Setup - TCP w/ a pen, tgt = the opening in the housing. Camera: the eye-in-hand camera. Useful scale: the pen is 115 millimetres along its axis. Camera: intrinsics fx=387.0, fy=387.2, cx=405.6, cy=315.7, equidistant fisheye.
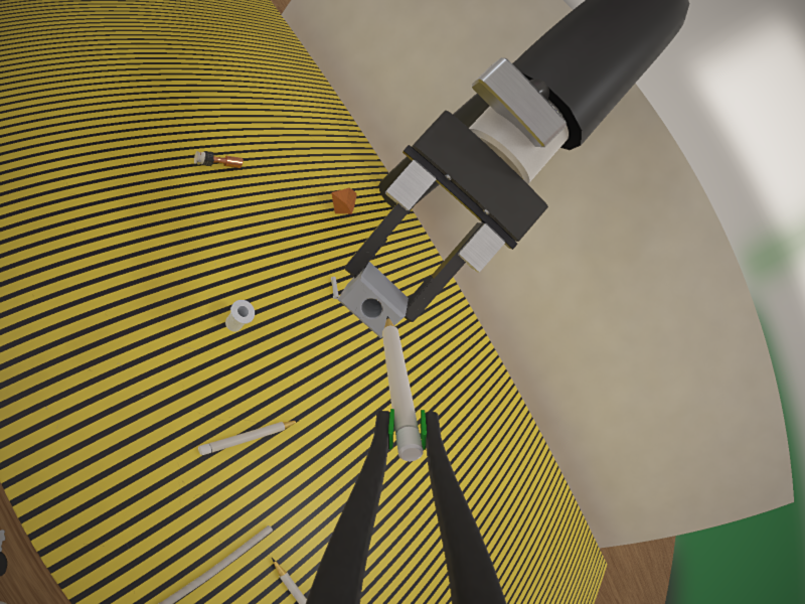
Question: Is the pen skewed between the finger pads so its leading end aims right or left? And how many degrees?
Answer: 7° left
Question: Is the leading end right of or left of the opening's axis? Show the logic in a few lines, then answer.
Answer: Leading end at (387, 316), opening at (371, 308)
Gap along the axis ≈ 10.3 mm
Pushed straight in, it lands at (389, 310)
Its miss has a component of 17.5 px right
Scale that way ≈ 1.56 px/mm
Offset = 17.5 / 1.56 = 11.2 mm
=> right
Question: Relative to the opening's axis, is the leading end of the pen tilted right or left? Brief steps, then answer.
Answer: Leading end at (387, 316)
50 mm back along its center line: (394, 360)
If it were straight, that would be at (376, 358)
The difference has a component of 18.6 px right
At about 2.0 px/mm, that's 18.6 / 2.0 = 9.3 mm
Its back end leans asin(9.3 / 50) = 11° that way, so its leading end points left
=> left
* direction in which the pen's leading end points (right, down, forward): [-0.11, -0.43, 0.89]
